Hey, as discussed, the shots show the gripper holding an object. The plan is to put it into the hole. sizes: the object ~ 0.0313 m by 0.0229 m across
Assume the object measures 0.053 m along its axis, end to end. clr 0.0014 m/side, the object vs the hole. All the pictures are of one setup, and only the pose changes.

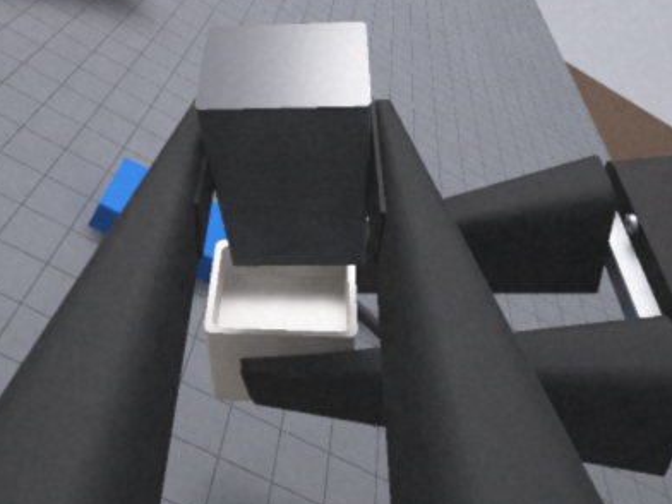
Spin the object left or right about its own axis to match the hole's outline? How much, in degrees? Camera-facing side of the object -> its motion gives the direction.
0 degrees

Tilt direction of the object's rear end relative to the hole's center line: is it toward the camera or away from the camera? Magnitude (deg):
toward, 7 degrees

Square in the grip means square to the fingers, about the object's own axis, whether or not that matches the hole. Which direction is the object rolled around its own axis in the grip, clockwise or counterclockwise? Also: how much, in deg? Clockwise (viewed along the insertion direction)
0 degrees

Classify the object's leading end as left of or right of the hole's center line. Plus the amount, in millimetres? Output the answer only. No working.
right, 3.9 mm
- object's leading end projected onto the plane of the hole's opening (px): [298, 271]

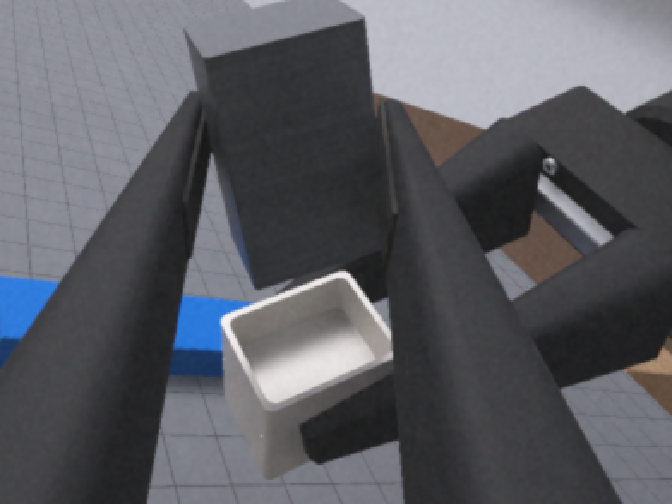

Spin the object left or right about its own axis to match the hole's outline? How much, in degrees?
right, 8 degrees

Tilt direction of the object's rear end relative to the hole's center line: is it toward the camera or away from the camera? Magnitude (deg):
away, 11 degrees

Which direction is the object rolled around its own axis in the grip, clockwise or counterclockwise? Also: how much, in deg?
counterclockwise, 19 degrees

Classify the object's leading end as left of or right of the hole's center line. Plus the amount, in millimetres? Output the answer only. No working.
left, 2.4 mm
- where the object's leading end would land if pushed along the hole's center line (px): [302, 313]

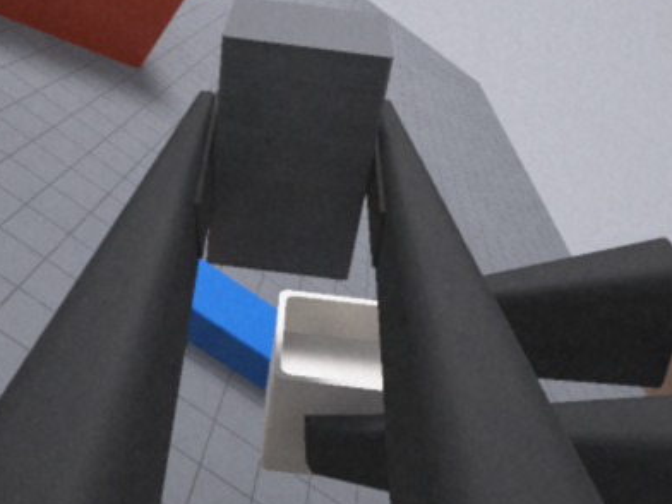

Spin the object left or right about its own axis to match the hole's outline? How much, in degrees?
0 degrees

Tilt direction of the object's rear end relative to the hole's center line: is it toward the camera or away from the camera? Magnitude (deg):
0 degrees

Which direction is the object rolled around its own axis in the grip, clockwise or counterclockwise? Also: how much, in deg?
clockwise, 1 degree

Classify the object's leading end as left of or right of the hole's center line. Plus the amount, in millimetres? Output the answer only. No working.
left, 20.9 mm
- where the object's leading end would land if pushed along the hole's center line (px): [270, 315]

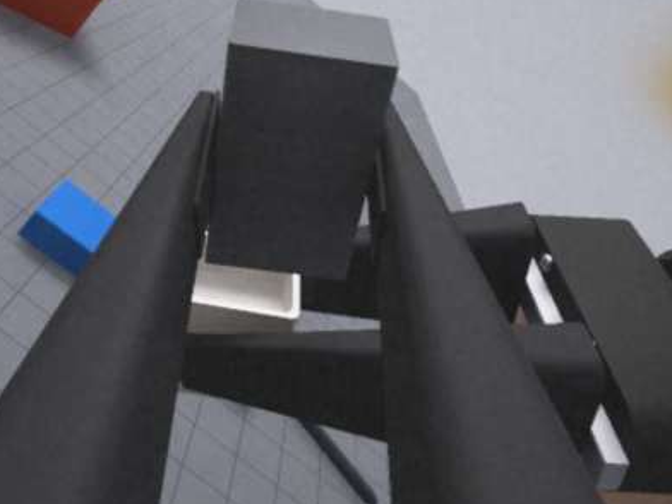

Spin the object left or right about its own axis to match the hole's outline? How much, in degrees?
0 degrees

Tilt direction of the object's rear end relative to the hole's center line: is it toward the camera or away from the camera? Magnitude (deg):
toward, 4 degrees

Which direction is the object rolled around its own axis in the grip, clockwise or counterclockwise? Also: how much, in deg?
0 degrees

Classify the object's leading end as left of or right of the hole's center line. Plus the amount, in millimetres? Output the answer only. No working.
right, 9.3 mm
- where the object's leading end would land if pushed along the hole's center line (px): [257, 313]

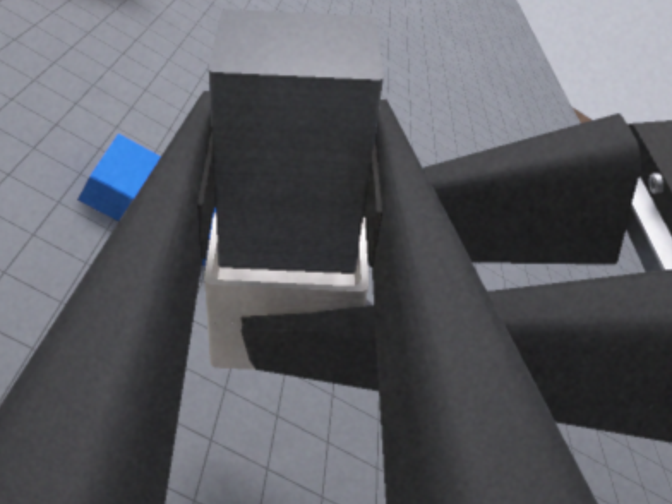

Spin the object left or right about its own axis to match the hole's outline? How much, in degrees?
0 degrees

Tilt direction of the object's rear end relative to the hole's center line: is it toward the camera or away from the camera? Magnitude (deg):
0 degrees

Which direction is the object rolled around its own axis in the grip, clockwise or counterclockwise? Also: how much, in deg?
0 degrees

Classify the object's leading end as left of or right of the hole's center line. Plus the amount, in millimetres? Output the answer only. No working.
0.0 mm
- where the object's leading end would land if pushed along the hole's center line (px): [288, 240]

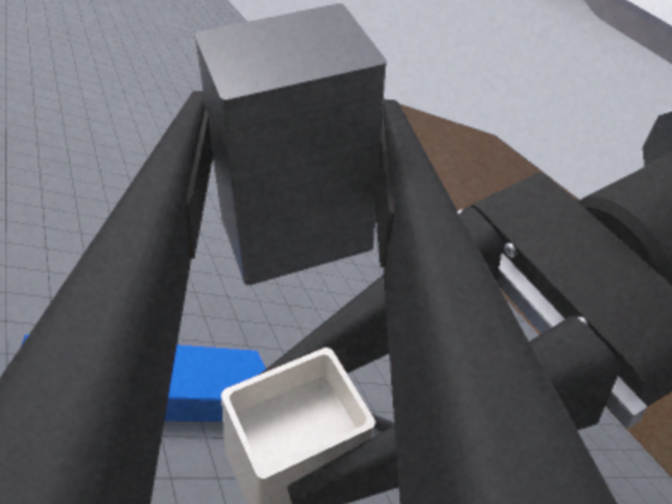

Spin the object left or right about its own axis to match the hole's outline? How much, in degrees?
right, 8 degrees

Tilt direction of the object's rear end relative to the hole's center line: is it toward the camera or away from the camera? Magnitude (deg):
toward, 2 degrees

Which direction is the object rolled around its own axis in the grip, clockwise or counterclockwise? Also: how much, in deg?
counterclockwise, 20 degrees

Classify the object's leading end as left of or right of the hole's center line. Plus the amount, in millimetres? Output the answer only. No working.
left, 3.4 mm
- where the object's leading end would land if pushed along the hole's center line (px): [287, 386]

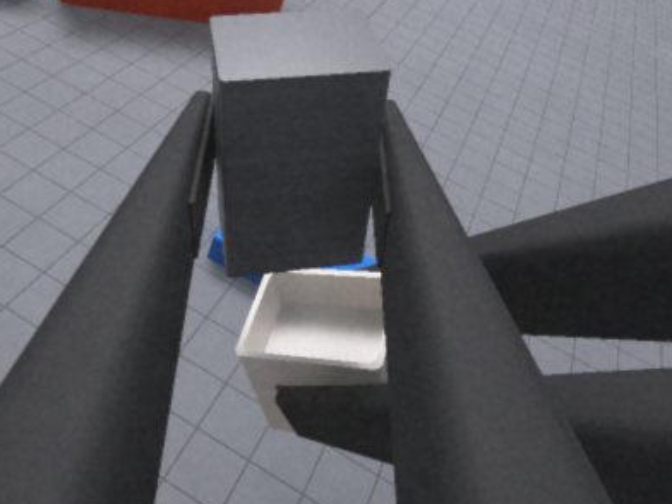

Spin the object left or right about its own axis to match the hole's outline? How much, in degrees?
left, 26 degrees

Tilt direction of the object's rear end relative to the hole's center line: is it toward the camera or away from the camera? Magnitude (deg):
toward, 7 degrees

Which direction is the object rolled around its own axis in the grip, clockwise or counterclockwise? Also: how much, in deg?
counterclockwise, 11 degrees

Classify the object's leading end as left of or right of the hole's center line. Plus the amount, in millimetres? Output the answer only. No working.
left, 1.2 mm
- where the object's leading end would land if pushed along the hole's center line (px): [309, 300]
